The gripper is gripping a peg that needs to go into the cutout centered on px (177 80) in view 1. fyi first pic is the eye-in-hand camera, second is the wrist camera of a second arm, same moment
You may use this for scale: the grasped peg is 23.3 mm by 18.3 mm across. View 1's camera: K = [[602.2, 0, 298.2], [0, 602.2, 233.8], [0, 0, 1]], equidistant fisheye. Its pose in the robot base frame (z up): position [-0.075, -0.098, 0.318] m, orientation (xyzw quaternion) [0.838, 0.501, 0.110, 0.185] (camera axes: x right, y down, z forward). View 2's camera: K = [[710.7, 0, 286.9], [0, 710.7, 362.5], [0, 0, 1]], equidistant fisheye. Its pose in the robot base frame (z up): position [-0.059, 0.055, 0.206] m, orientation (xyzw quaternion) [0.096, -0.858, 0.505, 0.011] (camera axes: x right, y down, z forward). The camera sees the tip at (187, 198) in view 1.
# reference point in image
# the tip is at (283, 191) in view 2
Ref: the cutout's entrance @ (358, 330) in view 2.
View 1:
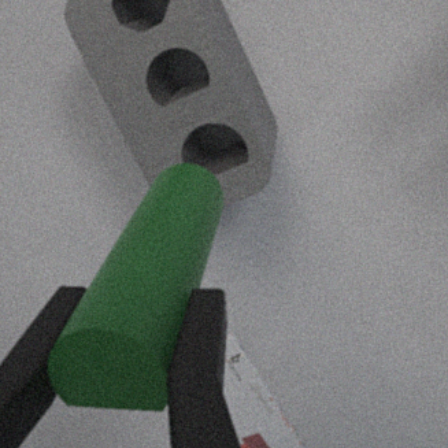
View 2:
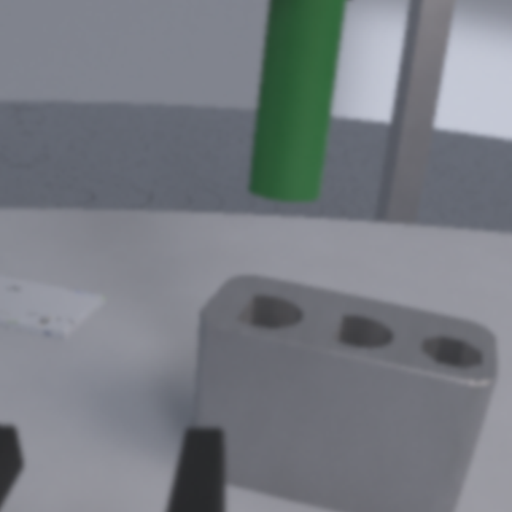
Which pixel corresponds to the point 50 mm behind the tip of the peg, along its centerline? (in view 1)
(152, 276)
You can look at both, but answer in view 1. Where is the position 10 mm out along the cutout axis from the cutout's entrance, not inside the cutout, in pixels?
(172, 85)
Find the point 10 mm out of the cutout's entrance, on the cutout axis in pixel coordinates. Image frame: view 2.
(363, 303)
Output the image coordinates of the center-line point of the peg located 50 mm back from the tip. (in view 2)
(302, 34)
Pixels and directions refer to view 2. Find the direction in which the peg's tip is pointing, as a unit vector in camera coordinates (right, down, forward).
[-0.12, 0.86, 0.49]
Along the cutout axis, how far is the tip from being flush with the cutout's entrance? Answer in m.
0.0407 m
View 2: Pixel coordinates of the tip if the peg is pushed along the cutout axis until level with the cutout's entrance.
(269, 306)
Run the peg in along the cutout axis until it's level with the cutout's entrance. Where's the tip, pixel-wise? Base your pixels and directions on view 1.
(205, 158)
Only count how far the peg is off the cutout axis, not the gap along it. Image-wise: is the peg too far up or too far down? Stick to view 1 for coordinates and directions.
Too far down
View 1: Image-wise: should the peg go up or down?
Up
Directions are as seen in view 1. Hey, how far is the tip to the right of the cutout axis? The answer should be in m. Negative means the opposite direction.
0.0089
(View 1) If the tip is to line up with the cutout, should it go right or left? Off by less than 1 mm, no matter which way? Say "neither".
left
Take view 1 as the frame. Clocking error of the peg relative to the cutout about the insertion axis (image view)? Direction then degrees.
CW 23 deg
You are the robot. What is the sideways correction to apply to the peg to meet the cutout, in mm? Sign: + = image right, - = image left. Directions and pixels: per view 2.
+30.3 mm
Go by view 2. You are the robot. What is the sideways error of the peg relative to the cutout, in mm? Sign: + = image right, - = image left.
-30.3 mm
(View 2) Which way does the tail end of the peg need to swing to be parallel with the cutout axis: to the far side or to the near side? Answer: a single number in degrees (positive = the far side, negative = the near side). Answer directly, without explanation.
0
